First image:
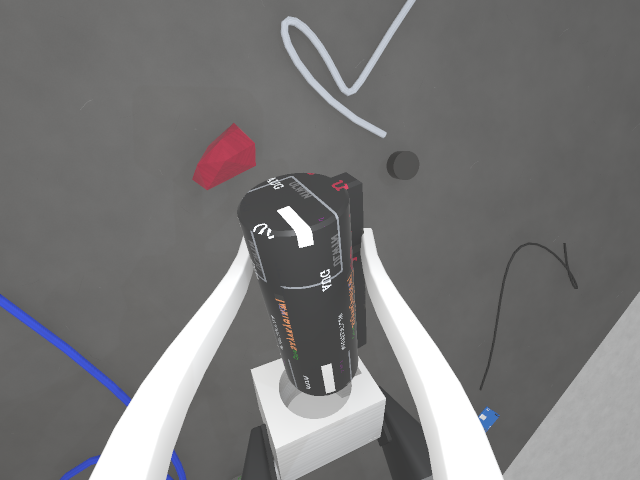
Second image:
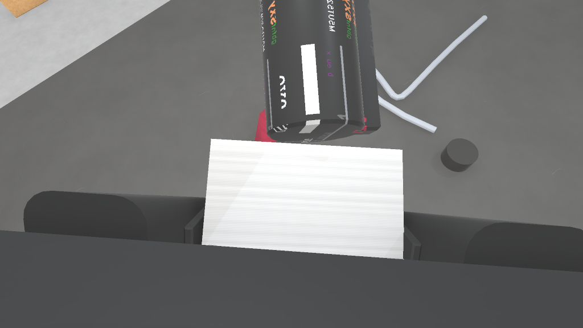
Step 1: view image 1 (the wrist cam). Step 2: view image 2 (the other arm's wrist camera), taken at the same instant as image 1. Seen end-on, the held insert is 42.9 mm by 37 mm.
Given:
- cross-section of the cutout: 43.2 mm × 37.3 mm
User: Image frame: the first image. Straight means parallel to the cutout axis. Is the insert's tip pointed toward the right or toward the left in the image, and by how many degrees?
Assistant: Toward the right, 4.6°

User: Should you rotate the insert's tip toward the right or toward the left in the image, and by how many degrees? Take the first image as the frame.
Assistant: Toward the left, 4.6°

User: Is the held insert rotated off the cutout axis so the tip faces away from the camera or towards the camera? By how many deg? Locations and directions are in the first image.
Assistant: Away, 6.5 deg

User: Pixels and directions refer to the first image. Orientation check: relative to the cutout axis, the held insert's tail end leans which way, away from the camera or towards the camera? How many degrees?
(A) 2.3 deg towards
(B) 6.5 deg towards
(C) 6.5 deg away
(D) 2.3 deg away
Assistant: B

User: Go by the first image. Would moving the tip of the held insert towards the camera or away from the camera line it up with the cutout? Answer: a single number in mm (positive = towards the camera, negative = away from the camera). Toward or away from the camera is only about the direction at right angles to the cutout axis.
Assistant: +5.0

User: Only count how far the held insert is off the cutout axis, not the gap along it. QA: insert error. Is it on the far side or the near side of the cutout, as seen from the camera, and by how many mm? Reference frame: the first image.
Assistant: Far side, 5.0 mm

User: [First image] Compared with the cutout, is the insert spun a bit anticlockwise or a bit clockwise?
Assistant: anticlockwise

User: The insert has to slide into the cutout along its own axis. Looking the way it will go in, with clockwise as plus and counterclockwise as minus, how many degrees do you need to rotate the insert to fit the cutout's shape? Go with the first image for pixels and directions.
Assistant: +5.8°
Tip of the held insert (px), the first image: [321, 361]
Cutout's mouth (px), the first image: [315, 383]
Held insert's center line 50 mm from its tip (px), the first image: [309, 295]
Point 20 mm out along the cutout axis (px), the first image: [313, 357]
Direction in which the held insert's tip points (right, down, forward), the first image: [0.10, 0.77, 0.63]
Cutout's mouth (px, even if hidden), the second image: [301, 159]
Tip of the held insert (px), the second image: [315, 134]
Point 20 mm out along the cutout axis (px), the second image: [303, 106]
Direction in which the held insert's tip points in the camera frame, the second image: [0.07, 0.99, -0.08]
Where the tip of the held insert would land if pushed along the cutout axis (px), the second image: [314, 161]
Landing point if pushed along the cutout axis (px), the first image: [322, 374]

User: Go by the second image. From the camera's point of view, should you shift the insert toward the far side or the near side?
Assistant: The near side
